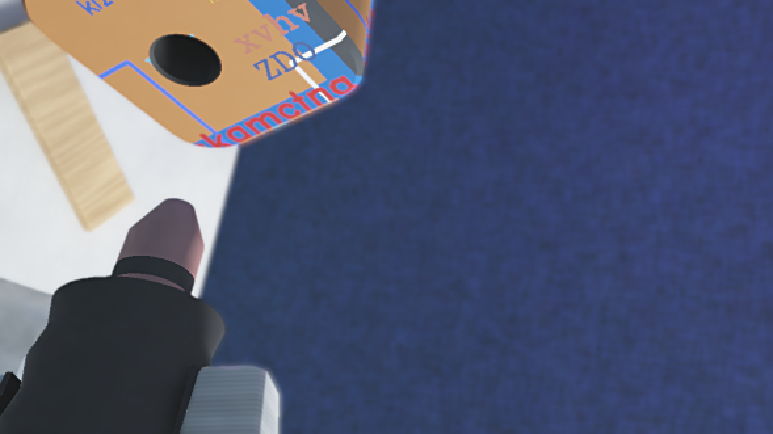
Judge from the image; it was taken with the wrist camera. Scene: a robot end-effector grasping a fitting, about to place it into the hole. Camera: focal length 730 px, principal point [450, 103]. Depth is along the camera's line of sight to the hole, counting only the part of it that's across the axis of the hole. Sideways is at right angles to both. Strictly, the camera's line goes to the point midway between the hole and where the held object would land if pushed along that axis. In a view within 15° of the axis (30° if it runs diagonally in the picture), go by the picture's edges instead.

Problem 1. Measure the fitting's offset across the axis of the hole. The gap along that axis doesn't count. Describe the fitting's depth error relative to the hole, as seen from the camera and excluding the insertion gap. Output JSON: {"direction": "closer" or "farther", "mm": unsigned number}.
{"direction": "closer", "mm": 4.5}
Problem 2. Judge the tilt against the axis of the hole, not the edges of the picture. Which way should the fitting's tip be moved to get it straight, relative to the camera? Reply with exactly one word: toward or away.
away
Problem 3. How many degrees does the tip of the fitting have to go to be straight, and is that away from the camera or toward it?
2°, away from the camera
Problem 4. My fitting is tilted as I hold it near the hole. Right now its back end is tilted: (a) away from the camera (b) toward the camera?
a
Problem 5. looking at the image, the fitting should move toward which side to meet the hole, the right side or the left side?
the left side
